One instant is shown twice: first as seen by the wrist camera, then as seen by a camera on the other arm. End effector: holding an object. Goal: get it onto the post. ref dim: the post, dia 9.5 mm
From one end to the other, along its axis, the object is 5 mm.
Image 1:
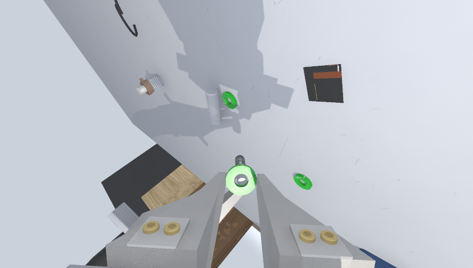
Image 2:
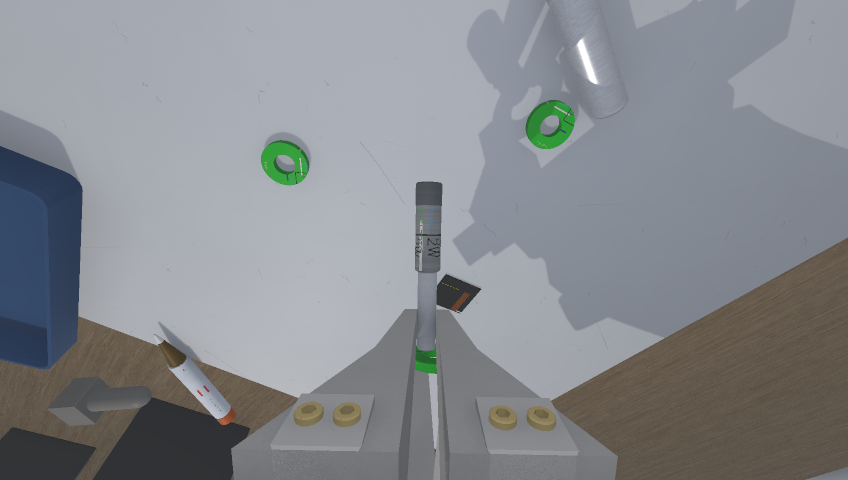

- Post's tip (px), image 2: [426, 348]
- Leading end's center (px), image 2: [434, 352]
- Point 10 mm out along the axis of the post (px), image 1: [242, 186]
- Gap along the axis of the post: 3.2 mm
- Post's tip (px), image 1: [242, 182]
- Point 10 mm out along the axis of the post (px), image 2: [425, 367]
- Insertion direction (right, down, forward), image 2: [0.02, -1.00, -0.08]
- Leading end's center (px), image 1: [241, 178]

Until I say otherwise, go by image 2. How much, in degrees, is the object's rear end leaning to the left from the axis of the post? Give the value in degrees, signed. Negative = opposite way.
1

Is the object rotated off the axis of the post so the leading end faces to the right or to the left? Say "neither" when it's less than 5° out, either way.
neither
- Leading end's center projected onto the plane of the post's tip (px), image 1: [241, 177]
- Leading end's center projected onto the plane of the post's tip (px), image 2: [434, 346]
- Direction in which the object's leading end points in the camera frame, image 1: [-0.03, -0.16, 0.99]
